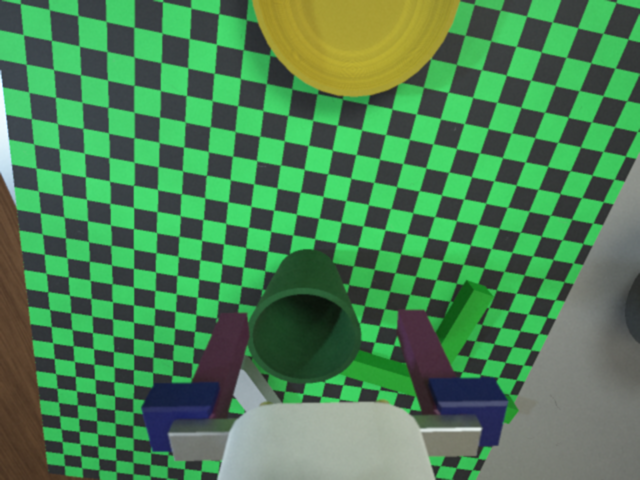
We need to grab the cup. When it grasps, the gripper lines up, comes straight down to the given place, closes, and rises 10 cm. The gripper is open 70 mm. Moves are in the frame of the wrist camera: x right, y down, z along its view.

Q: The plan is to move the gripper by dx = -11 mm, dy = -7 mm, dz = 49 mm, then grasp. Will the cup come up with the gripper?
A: Yes

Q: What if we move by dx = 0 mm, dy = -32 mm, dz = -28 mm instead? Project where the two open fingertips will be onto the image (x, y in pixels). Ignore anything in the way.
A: [235, 259] and [411, 256]

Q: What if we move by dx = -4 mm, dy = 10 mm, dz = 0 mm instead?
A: [241, 344] and [389, 342]

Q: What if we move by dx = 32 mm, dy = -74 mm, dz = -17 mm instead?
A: [316, 158] and [480, 155]

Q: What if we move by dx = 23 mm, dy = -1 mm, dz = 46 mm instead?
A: [302, 304] and [420, 301]

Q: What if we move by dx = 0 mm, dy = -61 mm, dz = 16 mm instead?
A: [254, 198] and [390, 195]

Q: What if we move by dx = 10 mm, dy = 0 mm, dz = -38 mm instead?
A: [256, 345] and [444, 342]

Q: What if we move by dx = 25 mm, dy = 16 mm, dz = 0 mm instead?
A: [301, 356] and [449, 354]

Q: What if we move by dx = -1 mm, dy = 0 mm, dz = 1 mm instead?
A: [246, 322] and [393, 320]
